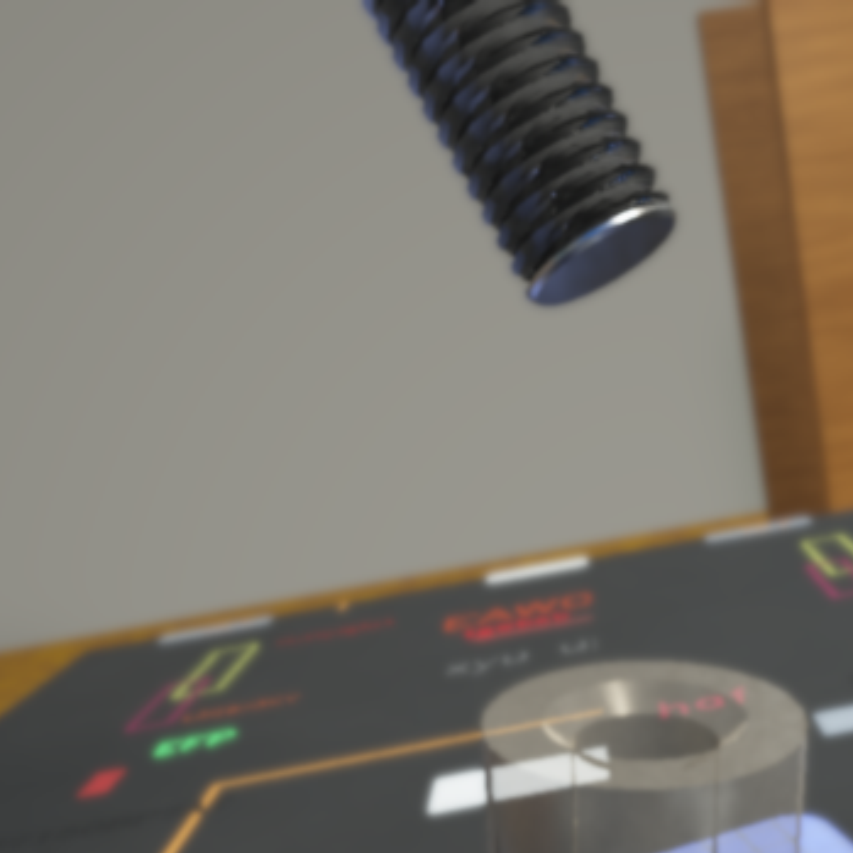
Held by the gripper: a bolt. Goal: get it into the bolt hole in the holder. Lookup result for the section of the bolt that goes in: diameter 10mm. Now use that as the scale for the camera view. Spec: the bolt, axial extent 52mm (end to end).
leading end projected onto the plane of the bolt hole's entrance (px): (612, 744)
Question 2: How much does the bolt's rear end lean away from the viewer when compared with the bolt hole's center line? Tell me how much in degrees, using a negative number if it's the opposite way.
+18
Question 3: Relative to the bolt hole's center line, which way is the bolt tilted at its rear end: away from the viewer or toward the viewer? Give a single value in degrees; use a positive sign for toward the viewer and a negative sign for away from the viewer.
-18
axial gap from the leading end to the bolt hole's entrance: 30.0 mm
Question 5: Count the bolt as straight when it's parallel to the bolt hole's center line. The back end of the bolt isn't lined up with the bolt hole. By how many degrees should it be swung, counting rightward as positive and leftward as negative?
+29°
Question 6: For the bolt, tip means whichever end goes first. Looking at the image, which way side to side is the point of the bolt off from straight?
Right
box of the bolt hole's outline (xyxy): [570, 689, 720, 747]
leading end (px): (606, 263)
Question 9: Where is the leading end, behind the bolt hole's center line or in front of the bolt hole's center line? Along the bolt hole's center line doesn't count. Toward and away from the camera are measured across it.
in front
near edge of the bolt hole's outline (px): (646, 747)
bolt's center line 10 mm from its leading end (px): (516, 100)
